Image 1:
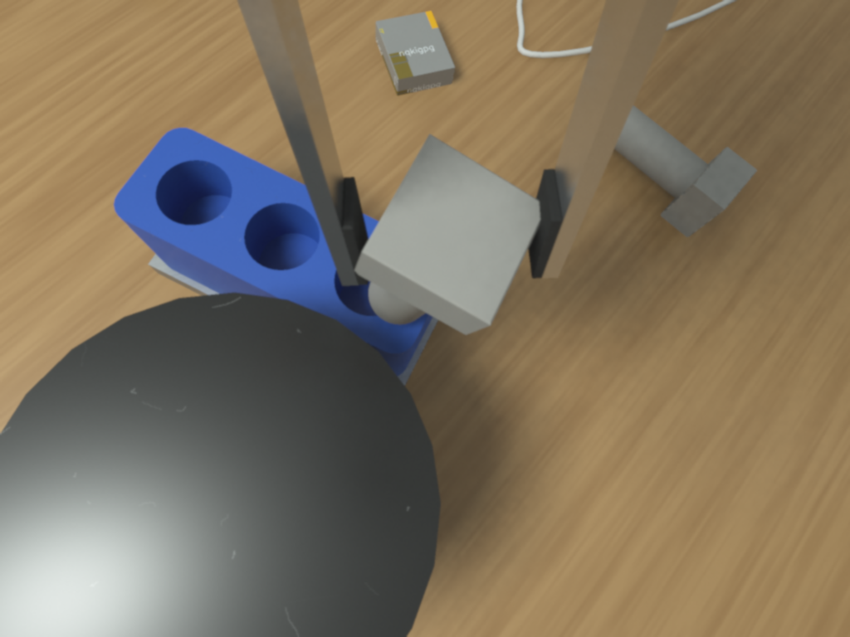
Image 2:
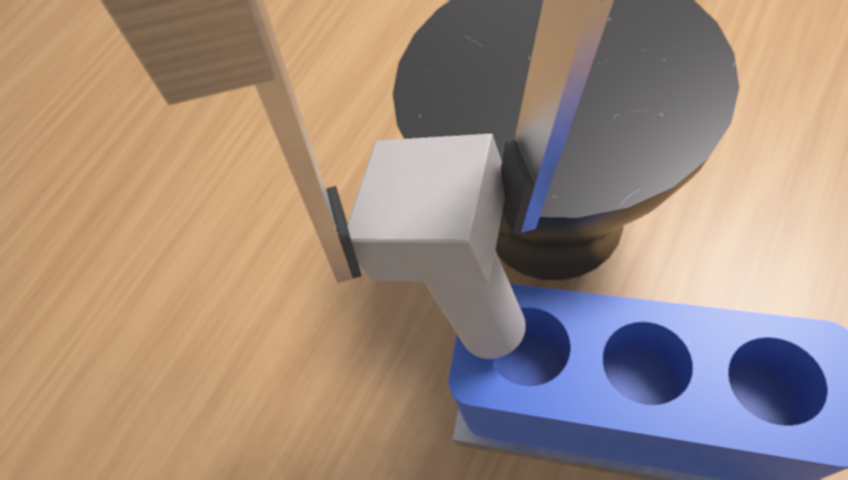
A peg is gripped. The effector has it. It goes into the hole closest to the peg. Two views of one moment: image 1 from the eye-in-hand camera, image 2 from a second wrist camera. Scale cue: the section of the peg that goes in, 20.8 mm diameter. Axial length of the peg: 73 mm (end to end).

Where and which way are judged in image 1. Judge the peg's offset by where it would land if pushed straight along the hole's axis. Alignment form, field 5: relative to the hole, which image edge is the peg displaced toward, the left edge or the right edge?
Right edge
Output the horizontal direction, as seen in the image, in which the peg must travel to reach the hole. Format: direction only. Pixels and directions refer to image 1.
left
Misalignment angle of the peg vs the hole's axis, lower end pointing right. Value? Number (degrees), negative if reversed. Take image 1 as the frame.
-8
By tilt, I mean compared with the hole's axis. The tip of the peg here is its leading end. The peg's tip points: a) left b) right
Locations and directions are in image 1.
a
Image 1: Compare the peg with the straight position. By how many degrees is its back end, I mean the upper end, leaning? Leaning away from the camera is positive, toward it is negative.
-8°
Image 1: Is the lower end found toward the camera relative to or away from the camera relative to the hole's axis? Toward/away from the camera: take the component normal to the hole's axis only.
toward
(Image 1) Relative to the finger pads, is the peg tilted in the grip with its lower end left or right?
left
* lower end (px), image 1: [399, 294]
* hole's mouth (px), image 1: [371, 280]
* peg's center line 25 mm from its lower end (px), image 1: [413, 278]
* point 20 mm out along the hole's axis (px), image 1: [371, 258]
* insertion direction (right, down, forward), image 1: [-0.09, 0.28, 0.95]
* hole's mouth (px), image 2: [528, 345]
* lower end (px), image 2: [492, 327]
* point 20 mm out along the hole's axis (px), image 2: [527, 322]
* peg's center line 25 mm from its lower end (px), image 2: [471, 289]
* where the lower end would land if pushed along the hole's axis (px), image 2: [493, 334]
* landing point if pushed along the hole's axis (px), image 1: [398, 299]
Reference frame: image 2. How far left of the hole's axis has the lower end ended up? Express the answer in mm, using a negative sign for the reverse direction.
+10.6
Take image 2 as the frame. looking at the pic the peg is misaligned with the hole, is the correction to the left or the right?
to the right
